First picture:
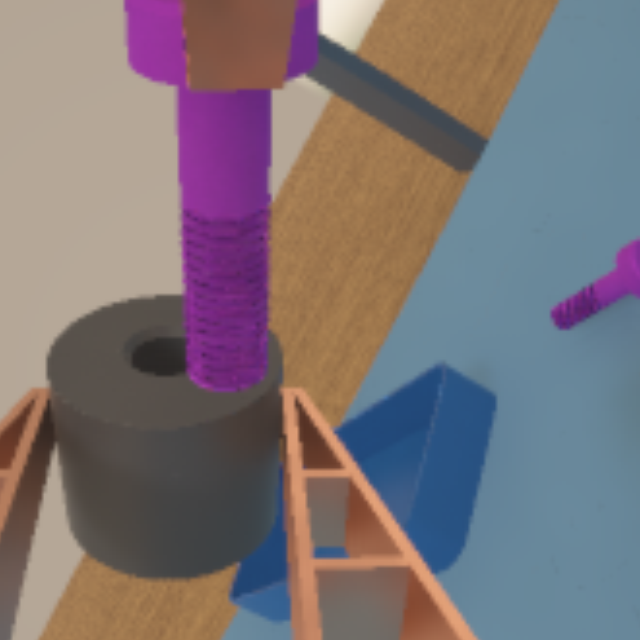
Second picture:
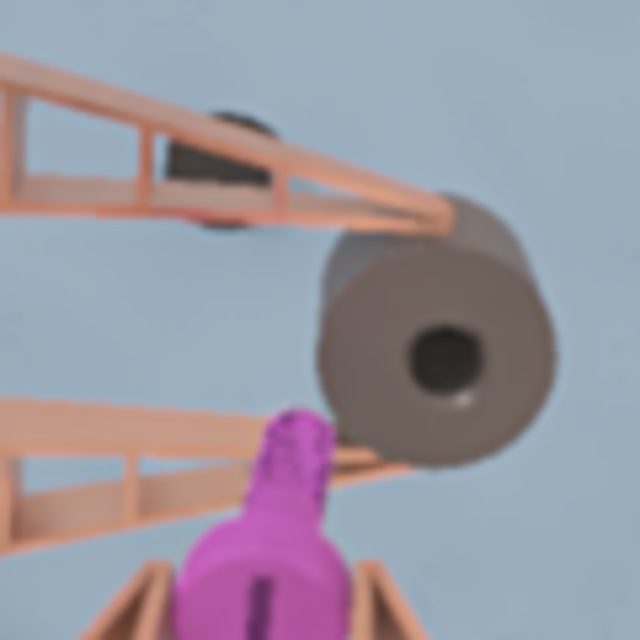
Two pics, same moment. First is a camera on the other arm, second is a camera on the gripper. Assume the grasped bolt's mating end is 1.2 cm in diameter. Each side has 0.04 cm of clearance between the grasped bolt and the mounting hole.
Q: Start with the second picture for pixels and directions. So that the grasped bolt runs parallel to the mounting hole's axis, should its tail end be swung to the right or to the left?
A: Right
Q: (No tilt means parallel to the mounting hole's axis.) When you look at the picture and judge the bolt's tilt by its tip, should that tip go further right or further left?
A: The tip should go further left.
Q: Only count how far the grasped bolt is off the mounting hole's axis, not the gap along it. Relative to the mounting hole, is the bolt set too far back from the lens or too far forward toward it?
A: Too far back from the lens, 7 mm.
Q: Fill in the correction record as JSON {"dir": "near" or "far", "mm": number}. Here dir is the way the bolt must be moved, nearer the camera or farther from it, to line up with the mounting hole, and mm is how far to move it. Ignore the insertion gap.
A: {"dir": "near", "mm": 7}
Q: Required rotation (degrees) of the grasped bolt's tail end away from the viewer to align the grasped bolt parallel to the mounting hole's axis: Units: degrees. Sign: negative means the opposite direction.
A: 1
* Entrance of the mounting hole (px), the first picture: (167, 349)
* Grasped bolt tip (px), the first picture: (227, 368)
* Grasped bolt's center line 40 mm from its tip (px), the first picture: (223, 111)
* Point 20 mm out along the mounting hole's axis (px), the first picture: (163, 246)
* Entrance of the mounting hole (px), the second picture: (446, 365)
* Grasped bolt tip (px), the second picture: (299, 439)
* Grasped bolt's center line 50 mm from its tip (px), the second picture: (264, 601)
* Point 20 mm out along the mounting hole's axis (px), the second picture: (454, 414)
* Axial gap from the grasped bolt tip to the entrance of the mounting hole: 12 mm
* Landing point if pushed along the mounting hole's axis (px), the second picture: (301, 409)
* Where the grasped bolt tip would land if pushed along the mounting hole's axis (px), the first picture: (227, 433)
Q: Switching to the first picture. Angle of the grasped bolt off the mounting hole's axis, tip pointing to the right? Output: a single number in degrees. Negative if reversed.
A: 1
